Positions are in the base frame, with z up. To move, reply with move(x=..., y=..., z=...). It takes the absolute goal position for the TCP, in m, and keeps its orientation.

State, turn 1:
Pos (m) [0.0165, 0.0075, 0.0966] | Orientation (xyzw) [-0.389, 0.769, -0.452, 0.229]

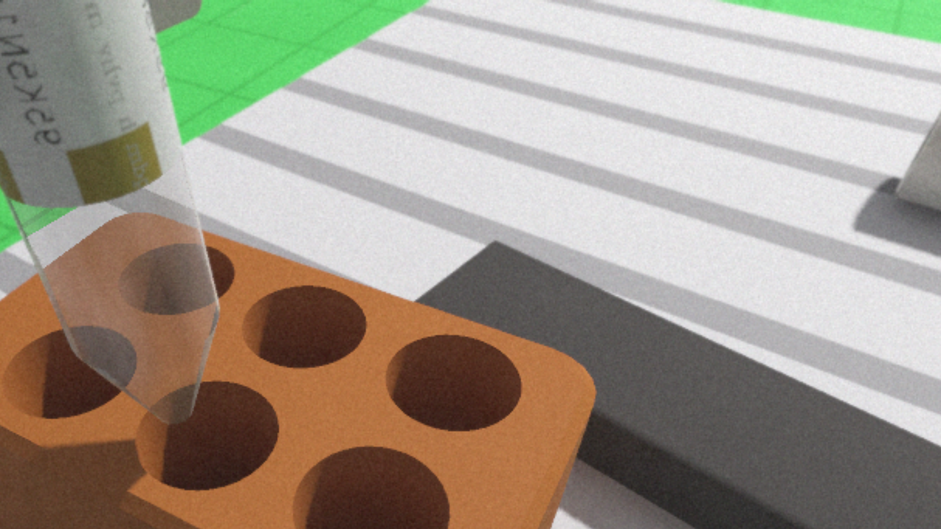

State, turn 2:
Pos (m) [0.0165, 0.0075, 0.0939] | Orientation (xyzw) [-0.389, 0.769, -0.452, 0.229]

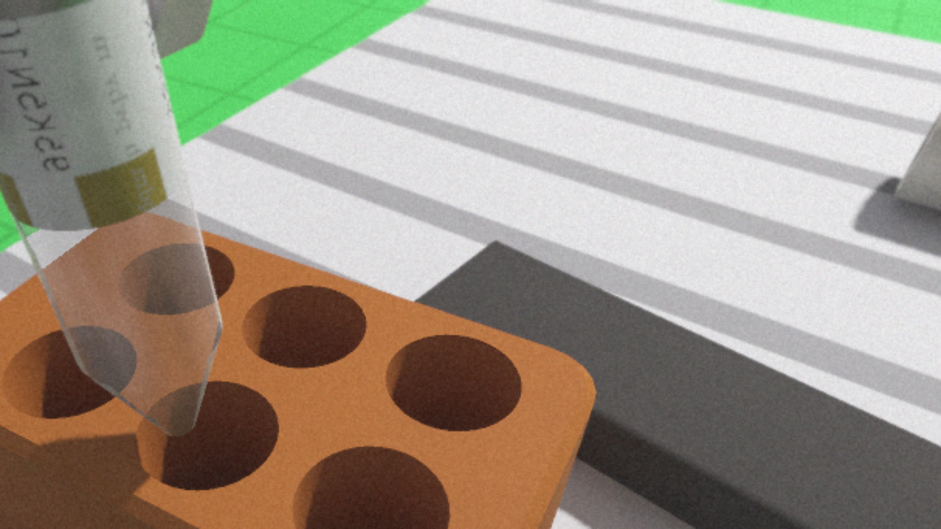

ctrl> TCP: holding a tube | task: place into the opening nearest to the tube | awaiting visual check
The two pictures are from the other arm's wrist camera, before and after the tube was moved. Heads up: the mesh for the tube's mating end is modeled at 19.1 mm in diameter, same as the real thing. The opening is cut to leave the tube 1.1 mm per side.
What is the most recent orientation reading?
[-0.389, 0.769, -0.452, 0.229]
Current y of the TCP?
0.0075 m
